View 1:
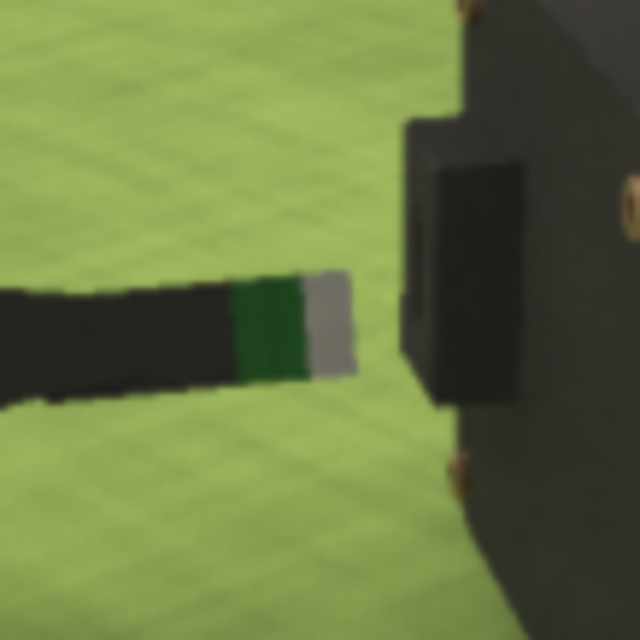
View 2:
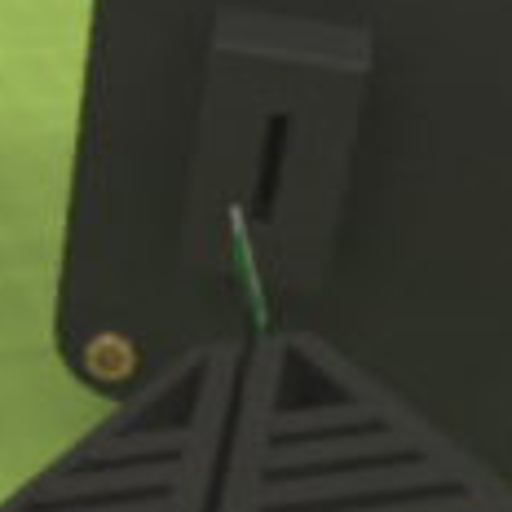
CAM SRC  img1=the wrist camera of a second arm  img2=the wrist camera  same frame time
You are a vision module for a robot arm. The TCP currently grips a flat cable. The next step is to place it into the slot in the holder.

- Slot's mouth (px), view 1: [416, 264]
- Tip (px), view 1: [353, 322]
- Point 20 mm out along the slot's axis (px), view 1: [170, 287]
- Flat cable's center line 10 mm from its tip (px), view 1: [234, 333]
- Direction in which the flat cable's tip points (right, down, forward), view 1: [0.98, -0.12, 0.18]
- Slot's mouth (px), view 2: [270, 172]
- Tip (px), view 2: [247, 254]
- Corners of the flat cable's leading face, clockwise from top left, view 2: [232, 207], [238, 205], [262, 301], [257, 302]
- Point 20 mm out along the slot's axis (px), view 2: [254, 309]
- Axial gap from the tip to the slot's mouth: 5 mm
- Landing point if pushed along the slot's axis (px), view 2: [251, 222]
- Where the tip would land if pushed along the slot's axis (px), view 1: [413, 316]
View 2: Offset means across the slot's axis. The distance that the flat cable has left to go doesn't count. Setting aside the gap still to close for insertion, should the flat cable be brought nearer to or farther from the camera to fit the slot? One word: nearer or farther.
nearer
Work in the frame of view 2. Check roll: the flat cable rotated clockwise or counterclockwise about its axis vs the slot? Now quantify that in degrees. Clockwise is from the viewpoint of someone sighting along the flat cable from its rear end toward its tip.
22° counterclockwise
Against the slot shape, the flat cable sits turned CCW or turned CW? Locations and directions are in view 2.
CCW
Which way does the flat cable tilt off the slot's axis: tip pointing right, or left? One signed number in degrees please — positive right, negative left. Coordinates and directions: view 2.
-5
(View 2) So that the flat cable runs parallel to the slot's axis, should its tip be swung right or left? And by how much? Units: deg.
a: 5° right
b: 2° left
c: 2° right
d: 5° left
a
